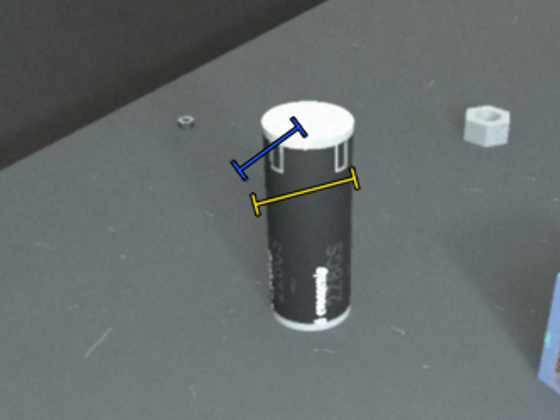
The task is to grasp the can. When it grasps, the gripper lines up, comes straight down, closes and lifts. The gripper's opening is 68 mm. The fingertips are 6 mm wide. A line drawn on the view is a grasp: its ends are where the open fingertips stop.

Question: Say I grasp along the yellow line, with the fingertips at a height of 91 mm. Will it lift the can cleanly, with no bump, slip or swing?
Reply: Yes.
